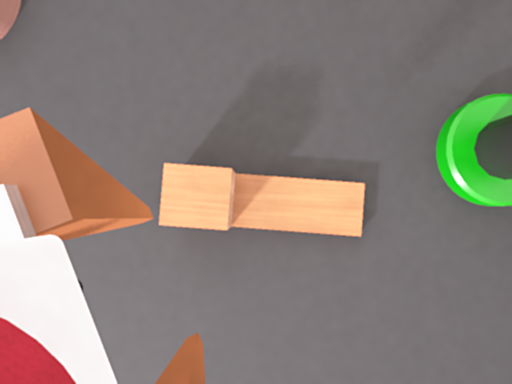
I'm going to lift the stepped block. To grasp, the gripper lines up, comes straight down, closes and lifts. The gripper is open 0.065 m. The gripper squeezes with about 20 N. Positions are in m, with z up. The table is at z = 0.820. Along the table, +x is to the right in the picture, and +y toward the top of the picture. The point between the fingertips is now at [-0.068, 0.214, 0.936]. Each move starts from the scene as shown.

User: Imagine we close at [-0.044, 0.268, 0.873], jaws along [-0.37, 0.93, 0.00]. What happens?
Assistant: It slips out as the fingers close.

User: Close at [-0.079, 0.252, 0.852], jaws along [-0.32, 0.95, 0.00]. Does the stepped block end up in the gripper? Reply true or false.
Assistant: true

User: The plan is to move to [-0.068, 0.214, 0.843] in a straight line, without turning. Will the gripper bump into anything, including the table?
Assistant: Yes

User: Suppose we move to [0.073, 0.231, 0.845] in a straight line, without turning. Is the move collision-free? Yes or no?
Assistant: Yes
